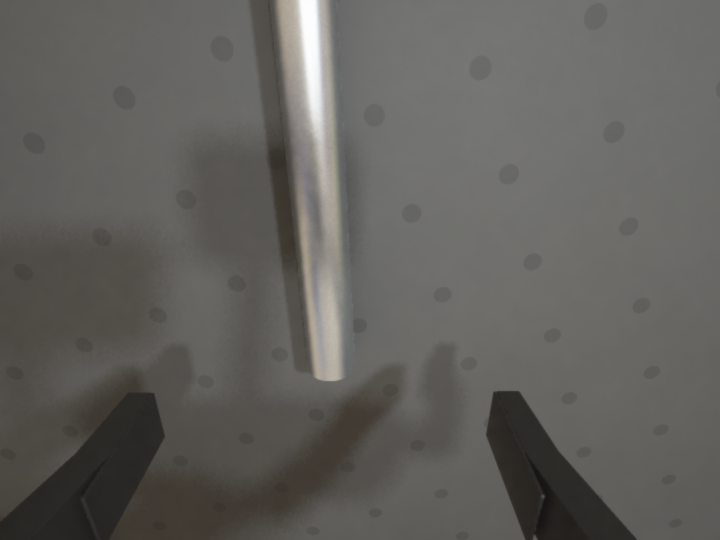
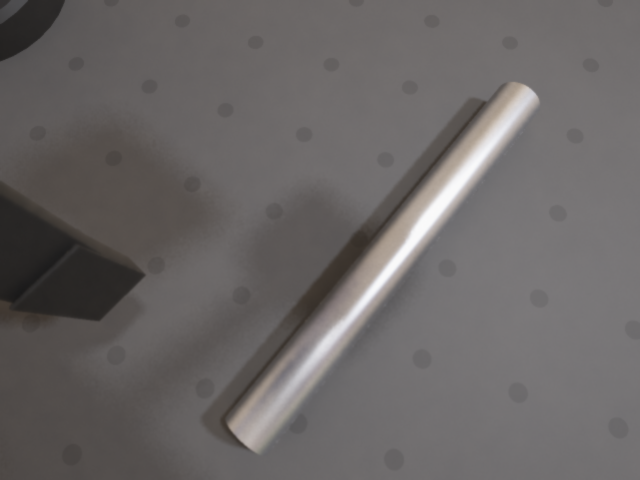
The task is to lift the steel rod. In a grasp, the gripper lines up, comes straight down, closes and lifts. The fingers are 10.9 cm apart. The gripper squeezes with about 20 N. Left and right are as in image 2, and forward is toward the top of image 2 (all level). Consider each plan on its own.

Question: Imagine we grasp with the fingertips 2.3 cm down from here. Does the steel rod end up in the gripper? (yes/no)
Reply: no

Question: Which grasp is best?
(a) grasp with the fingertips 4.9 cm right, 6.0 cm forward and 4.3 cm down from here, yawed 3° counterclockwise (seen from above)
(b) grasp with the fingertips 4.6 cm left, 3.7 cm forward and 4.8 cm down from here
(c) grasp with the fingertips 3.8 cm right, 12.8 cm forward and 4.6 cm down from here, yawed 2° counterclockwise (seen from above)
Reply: (a)

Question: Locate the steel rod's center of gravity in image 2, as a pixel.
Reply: (394, 252)
